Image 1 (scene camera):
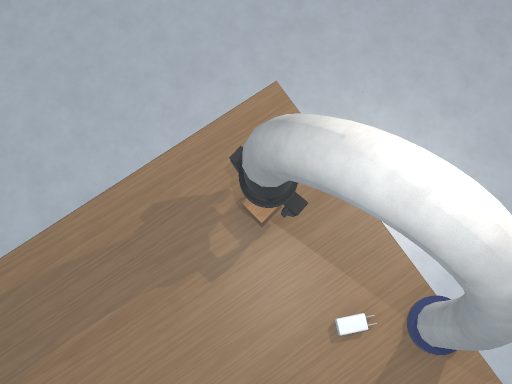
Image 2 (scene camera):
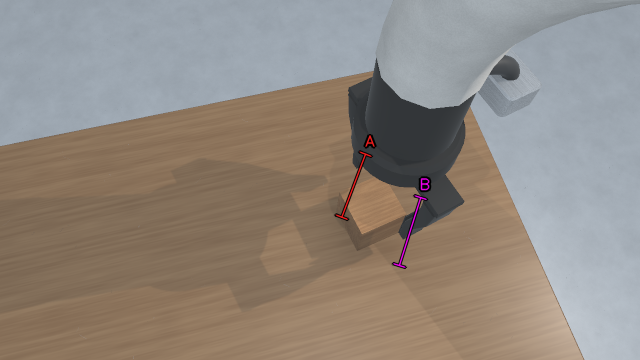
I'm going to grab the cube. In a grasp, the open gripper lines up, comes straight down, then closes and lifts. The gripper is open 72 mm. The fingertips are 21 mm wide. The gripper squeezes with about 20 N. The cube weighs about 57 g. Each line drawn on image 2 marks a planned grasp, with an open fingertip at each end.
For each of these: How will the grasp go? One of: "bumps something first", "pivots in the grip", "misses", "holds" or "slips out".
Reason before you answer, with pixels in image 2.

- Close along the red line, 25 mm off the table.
Open fingertips: [341, 217] and [365, 154]
Way in: a finger hits the cube at [353, 213].
Answer: bumps something first
